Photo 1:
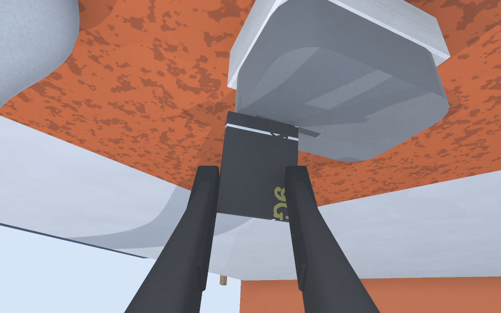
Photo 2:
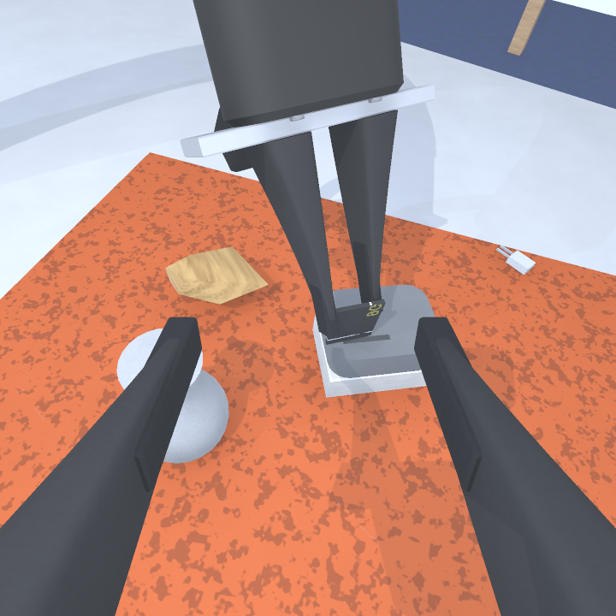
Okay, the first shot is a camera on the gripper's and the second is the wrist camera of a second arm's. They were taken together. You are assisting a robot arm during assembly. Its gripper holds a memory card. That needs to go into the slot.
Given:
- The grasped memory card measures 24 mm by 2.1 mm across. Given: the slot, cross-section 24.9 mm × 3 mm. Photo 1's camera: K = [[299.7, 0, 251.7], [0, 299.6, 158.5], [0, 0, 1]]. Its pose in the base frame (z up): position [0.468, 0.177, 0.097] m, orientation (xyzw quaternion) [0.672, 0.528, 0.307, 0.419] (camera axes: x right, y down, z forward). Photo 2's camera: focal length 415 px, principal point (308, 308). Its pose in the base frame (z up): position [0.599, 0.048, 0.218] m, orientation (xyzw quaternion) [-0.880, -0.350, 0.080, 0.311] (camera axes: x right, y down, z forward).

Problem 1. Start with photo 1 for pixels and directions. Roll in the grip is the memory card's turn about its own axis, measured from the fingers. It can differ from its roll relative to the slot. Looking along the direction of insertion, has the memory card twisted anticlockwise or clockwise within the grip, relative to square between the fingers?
clockwise
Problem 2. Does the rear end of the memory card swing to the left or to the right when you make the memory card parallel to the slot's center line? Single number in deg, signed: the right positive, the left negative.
3
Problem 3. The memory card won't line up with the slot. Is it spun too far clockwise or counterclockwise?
It's spun 7° too far counterclockwise.
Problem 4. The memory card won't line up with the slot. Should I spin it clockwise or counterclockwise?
Spin it 7° clockwise.
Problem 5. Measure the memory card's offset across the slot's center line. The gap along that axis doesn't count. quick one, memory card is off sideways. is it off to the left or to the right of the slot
to the left
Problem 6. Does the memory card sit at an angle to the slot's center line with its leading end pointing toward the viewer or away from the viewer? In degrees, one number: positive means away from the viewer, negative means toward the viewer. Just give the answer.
-5
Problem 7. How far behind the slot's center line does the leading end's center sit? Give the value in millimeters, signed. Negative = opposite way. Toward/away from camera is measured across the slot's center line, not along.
-5.4
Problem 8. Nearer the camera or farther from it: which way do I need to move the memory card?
Farther from it.
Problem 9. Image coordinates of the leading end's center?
(263, 120)
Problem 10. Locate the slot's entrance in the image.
(288, 127)
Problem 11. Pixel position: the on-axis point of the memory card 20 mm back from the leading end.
(259, 177)
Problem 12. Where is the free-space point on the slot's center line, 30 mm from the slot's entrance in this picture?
(291, 212)
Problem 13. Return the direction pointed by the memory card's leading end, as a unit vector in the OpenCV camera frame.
[0.07, -0.92, 0.38]
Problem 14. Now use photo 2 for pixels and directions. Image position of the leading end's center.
(347, 338)
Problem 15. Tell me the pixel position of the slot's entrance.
(366, 338)
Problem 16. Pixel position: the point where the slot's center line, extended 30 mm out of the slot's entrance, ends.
(379, 302)
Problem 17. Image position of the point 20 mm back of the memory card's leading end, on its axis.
(355, 319)
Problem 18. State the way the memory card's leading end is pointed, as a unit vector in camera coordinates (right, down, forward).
[-0.09, 0.52, 0.85]
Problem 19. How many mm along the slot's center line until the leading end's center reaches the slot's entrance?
0.4 mm
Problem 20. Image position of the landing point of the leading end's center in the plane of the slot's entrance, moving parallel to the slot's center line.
(347, 339)
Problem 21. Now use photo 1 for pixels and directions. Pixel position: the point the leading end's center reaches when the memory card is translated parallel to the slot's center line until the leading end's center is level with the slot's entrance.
(263, 119)
